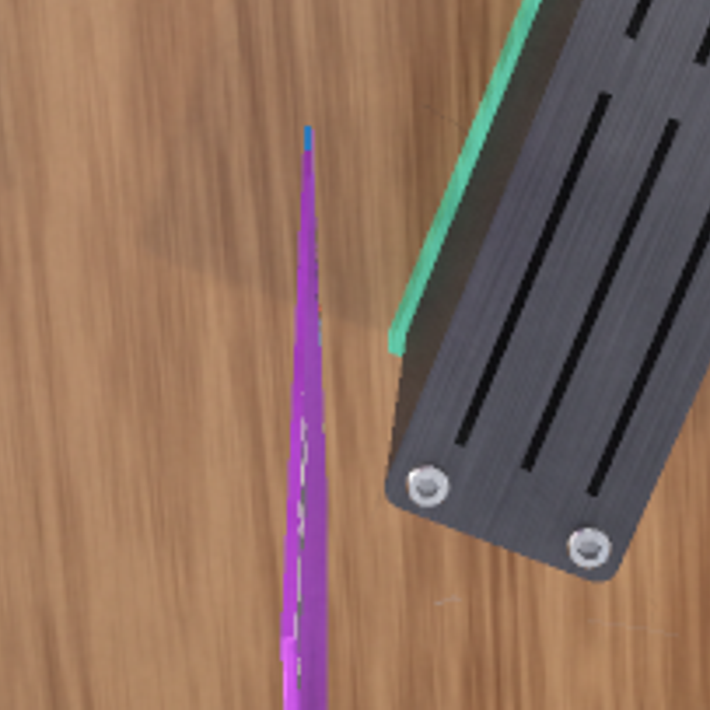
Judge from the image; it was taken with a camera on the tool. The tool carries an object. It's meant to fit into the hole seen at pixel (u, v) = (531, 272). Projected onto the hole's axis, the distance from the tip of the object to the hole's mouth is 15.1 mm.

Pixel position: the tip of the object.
[316, 325]

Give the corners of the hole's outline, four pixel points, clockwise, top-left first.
[598, 95], [610, 99], [466, 443], [455, 439]

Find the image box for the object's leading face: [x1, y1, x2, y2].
[305, 136, 327, 504]

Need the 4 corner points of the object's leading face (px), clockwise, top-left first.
[305, 136], [312, 136], [327, 503], [320, 504]

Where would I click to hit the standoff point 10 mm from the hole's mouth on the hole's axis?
[533, 305]

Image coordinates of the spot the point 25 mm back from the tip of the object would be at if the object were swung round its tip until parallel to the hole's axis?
[287, 430]

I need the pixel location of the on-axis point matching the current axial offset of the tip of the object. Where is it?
[534, 323]

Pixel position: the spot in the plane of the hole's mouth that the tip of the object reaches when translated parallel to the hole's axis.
[330, 275]

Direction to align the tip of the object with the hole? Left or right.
Right

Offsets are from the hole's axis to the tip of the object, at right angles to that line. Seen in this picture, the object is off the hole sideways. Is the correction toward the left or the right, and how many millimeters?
Toward the right, 27.4 mm

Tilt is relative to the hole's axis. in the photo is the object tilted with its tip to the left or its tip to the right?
left

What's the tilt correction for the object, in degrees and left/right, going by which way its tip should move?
7° right

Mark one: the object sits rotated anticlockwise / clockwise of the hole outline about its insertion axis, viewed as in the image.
anticlockwise

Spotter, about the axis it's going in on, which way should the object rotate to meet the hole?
Clockwise

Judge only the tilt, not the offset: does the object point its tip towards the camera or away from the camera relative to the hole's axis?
Towards

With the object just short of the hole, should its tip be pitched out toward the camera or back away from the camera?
Back away from the camera

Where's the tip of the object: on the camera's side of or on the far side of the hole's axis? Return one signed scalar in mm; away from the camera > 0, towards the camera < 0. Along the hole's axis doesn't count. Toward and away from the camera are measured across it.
+3.9

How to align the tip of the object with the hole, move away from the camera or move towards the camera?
Towards
